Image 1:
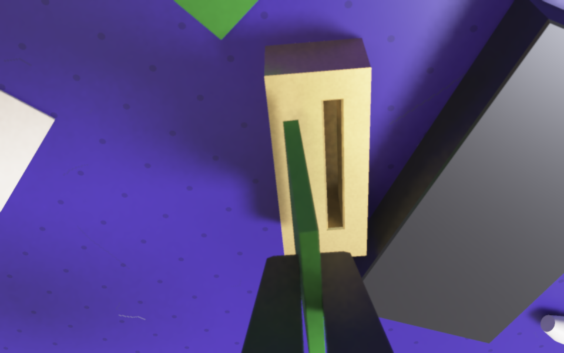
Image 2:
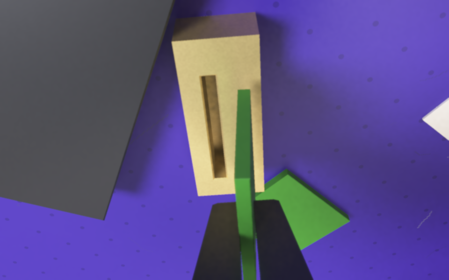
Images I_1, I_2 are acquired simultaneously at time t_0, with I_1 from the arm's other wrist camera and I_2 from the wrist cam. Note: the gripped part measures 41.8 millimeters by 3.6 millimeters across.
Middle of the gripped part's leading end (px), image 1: (296, 189)
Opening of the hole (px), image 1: (334, 170)
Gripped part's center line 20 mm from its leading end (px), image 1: (304, 246)
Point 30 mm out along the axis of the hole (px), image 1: (346, 255)
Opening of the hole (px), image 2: (215, 132)
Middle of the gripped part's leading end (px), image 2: (247, 144)
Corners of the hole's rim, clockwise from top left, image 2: (200, 77), (215, 75), (226, 178), (214, 179)
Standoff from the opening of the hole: 0.70 cm
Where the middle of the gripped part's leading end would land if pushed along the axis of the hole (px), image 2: (246, 131)
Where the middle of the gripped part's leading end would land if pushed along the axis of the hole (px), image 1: (295, 172)
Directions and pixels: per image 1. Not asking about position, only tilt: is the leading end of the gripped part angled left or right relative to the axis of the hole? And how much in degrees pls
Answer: 3.5° left
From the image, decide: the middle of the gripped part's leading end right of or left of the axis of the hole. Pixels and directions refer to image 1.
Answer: Left
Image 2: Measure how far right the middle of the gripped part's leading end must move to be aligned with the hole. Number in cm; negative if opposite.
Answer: -1.03
